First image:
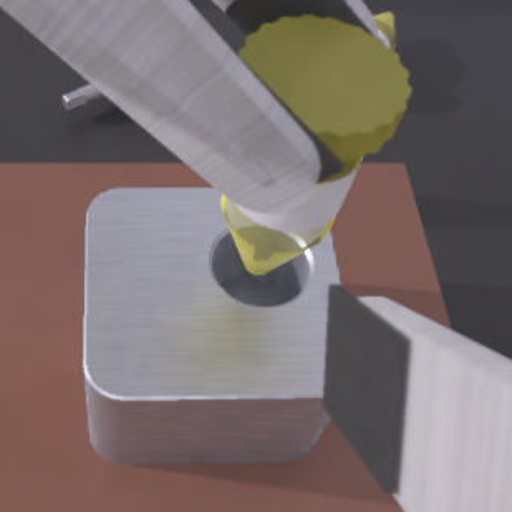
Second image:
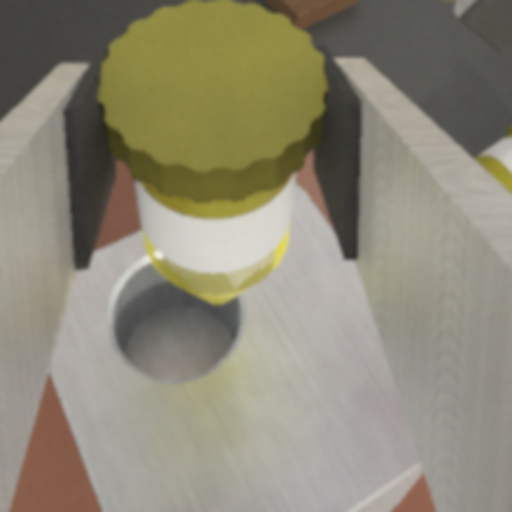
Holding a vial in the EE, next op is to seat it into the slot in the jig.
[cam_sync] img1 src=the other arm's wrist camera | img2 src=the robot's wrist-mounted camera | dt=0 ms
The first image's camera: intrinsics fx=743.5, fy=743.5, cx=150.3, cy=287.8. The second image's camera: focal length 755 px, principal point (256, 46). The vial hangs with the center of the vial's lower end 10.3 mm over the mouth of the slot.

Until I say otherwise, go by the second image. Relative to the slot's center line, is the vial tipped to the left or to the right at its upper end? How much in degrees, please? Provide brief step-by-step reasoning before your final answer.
Tip at (217, 288)
50 mm back along its center line: (214, 138)
If it were straight, that would be at (222, 147)
The difference has a component of 7.4 px to the left
At about 6.36 px/mm, that's 7.4 / 6.36 = 1.2 mm
Its upper end leans asin(1.2 / 50) = 1° that way, so its tip points to the right
=> 1 deg left
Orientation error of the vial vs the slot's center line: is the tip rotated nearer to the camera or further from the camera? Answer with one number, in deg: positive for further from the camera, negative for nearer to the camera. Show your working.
If it were straight, the vial would be seen about 25° from end-on
It's seen about 27° from end-on
Its upper end leans 27 - 25 = 2° further from the camera, so its tip points nearer to the camera
=> -2
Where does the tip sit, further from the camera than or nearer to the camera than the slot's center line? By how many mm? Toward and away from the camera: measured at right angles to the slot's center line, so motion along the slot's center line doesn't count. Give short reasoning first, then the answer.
The second image: tip at (217, 288), slot at (177, 311)
The first image: tip at (257, 264), slot at (261, 262)
Let g be the gap along the axis, d the offset away from the second image's camera, and s the offset to the right in the second image
s ≈ 8.6 mm
In the second image it looks 3.7 mm out along the axis: 0.4 g + 0.92 d - 0.06 s = 3.7
In the first image it looks -0.9 mm out along the axis: 0.59 g - 0.09 d - 0.8 s = -0.9
Solving: g = 10.2 mm, d = 0.2 mm
=> 0.2 mm further
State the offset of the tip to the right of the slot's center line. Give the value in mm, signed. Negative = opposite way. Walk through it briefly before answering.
Tip at (217, 288), slot at (177, 311)
Gap along the axis ≈ 10.3 mm
Pushed straight in, it lands at (217, 309)
Its miss has a component of 40.1 px to the right
Scale that way ≈ 4.67 px/mm
Offset = 40.1 / 4.67 = 8.6 mm
=> 8.6
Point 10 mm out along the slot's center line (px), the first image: (267, 241)
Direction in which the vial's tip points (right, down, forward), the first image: [-0.08, 0.54, 0.84]
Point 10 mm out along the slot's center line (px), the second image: (175, 291)
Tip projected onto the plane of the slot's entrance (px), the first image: (251, 285)
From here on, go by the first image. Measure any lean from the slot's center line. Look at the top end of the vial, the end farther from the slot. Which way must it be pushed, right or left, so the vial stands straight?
Left
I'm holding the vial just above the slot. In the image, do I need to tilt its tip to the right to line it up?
Yes
